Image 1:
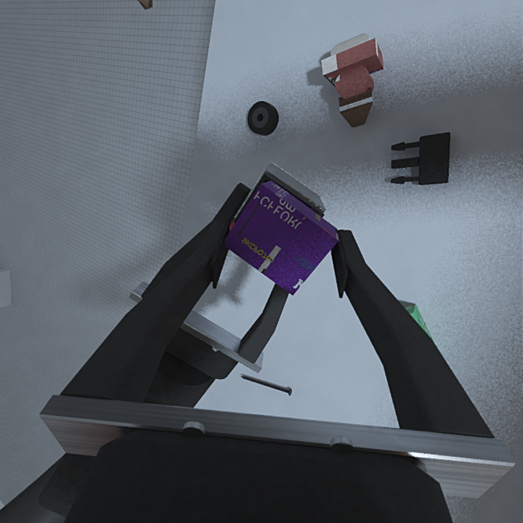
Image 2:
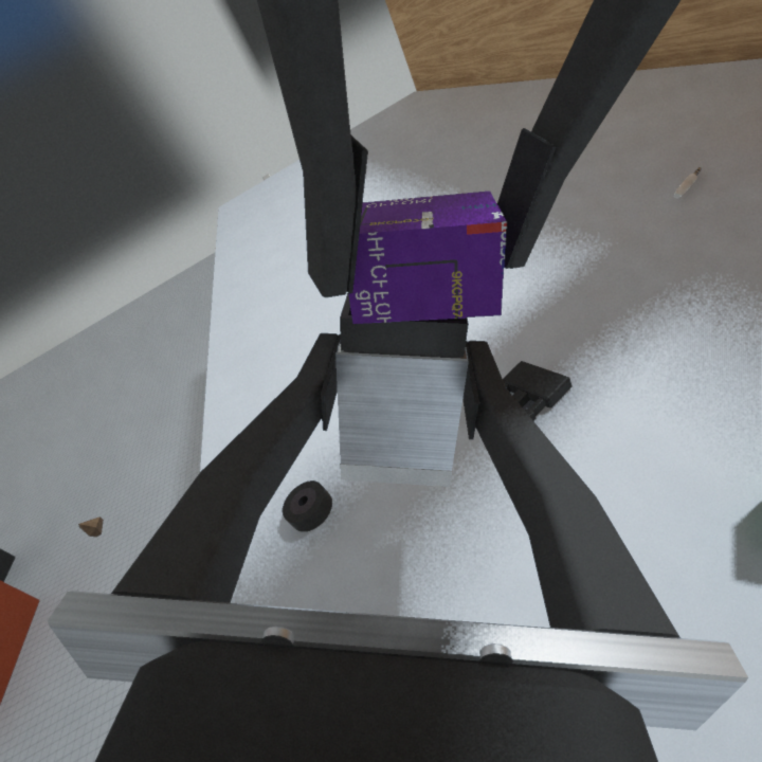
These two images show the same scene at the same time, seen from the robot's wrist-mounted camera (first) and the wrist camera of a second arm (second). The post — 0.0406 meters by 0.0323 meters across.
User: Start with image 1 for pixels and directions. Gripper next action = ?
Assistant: Tilt the grasped part's tail end 6° right and 3° toward the bottom of the picture, pivoting on its leading end. Shift the grasped part 4.2 mm left and 6.1 mm toward the top of the picture. Then slide it straight on.
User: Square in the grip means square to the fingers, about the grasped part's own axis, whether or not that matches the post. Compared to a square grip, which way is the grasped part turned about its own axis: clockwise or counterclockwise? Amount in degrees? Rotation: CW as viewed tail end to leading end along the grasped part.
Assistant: Clockwise, 31°
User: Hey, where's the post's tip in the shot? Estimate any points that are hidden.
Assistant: [278, 218]
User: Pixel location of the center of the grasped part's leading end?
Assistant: [285, 230]
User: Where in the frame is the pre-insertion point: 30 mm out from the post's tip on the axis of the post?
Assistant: [275, 233]
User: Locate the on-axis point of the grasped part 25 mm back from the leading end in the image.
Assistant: [278, 241]
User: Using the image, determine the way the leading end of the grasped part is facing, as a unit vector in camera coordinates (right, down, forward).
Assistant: [0.21, -0.30, 0.93]
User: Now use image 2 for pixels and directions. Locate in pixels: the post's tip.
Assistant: [404, 299]
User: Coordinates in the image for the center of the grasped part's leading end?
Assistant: [425, 295]
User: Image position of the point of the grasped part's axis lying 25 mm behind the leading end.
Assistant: [421, 218]
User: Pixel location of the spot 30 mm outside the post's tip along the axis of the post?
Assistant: [409, 208]
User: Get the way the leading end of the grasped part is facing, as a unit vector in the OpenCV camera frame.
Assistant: [0.10, 0.82, 0.56]
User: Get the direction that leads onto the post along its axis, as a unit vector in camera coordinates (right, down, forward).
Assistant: [-0.02, 0.83, 0.56]
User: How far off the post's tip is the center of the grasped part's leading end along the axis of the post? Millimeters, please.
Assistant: 3.1 mm
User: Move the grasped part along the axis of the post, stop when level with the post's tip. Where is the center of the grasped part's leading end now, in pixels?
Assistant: [425, 304]
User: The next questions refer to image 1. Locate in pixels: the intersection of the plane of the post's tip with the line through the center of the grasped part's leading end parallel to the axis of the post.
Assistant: [285, 229]
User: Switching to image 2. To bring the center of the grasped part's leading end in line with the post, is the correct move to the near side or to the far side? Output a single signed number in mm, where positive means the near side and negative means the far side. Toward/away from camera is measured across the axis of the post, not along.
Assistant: -2.6
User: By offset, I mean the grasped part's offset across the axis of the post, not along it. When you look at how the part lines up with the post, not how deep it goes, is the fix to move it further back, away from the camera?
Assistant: Yes
